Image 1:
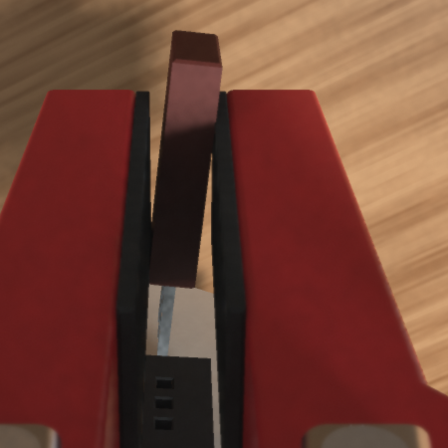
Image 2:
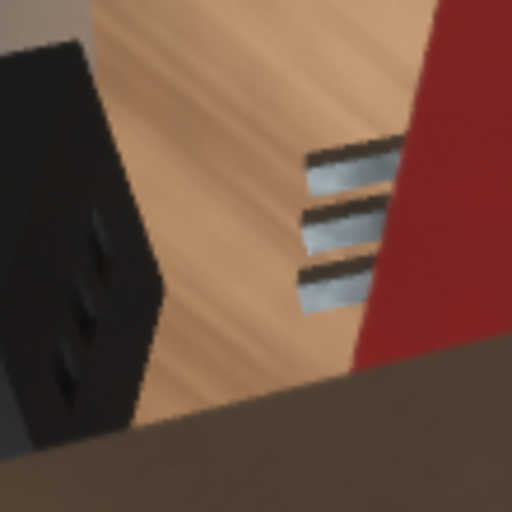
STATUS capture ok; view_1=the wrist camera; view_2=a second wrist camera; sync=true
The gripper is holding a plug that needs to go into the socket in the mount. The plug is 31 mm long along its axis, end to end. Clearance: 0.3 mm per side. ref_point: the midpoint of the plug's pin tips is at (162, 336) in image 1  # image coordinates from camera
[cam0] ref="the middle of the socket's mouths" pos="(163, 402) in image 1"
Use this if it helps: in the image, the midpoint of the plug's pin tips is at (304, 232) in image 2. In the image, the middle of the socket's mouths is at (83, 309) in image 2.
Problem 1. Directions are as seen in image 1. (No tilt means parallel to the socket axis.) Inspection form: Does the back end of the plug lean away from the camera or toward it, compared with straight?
The back end leans 5° away from the camera.
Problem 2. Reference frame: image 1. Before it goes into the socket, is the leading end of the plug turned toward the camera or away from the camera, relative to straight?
toward
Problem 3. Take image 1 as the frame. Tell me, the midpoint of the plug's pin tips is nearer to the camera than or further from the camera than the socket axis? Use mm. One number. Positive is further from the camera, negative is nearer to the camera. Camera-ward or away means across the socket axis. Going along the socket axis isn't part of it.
1
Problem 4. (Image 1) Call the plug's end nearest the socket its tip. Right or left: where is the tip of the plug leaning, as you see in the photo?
left
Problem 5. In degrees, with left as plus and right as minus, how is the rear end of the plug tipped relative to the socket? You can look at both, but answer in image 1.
-3°
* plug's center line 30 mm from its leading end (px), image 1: (195, 52)
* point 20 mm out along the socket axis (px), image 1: (175, 232)
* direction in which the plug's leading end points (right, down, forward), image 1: [-0.11, 0.94, 0.33]
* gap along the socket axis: 7 mm
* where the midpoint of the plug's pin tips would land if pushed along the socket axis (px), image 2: (83, 276)
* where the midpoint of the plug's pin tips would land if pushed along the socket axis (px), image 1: (158, 396)
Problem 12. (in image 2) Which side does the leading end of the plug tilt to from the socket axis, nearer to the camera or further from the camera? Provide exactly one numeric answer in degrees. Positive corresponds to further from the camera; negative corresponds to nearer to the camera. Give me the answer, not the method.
-6
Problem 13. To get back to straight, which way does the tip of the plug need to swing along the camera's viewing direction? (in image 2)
Away from the camera
